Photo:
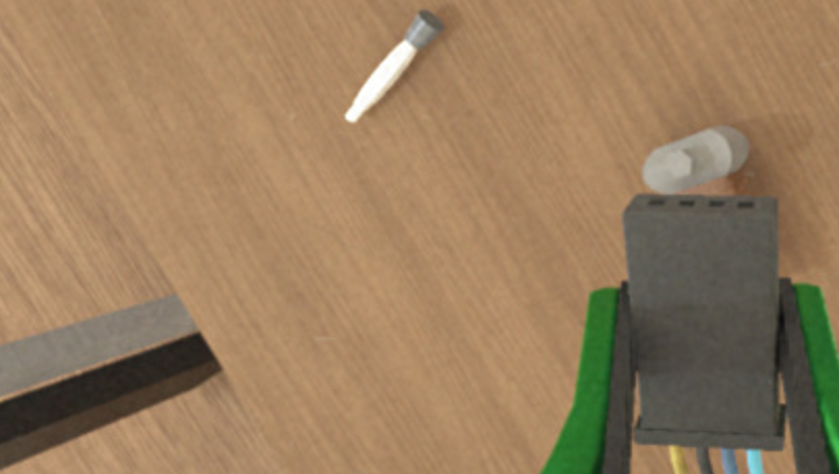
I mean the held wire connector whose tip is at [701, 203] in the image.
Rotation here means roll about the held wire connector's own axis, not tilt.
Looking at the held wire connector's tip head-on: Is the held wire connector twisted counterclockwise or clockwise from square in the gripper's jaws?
Clockwise
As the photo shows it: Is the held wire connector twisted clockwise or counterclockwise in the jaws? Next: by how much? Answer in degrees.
Clockwise, 11°
